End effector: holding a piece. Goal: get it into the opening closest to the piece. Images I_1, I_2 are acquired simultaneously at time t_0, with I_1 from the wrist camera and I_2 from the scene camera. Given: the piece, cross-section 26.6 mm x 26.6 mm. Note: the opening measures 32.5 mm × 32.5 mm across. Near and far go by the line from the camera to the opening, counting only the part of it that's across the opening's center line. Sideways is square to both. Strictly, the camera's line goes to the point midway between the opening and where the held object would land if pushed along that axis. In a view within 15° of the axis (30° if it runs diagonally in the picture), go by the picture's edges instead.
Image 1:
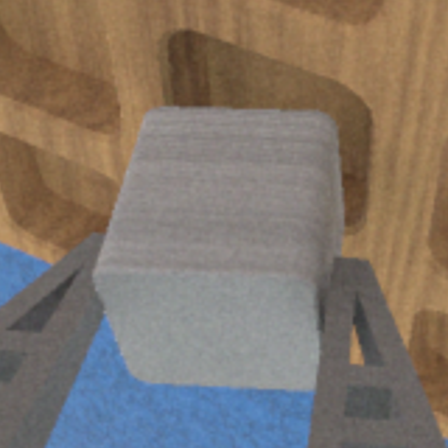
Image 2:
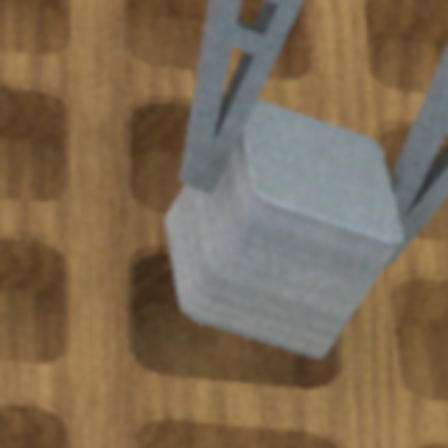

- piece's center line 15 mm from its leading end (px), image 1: x=231, y=258
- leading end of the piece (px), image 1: x=249, y=169
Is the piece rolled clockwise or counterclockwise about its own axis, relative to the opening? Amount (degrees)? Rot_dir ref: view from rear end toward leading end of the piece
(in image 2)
6° counterclockwise
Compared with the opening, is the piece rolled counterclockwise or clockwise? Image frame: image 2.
counterclockwise
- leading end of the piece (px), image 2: x=244, y=287
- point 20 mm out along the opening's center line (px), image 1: x=194, y=239
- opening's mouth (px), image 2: x=233, y=315
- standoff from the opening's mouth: 6.1 mm
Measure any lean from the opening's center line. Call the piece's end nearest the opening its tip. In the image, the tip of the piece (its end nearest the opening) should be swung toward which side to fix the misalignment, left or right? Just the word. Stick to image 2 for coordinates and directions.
right
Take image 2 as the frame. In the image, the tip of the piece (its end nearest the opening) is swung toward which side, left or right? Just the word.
left
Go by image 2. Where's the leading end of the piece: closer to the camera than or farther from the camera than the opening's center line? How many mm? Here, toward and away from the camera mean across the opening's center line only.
0.2 mm closer
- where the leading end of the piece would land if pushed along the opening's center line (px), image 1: x=268, y=140
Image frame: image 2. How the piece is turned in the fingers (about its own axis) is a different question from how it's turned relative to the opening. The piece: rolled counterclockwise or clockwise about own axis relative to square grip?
counterclockwise
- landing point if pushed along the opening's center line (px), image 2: x=238, y=316
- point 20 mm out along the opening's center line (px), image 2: x=251, y=216
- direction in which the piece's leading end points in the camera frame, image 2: [-0.46, 0.70, 0.55]
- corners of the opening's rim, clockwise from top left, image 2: x=132, y=245, x=328, y=264, x=337, y=387, x=134, y=369
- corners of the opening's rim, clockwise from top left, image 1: x=160, y=23, x=371, y=98, x=358, y=241, x=176, y=169
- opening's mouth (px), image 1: x=263, y=137
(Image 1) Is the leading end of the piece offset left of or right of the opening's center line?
right
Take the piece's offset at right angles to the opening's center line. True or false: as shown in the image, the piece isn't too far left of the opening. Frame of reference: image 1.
True
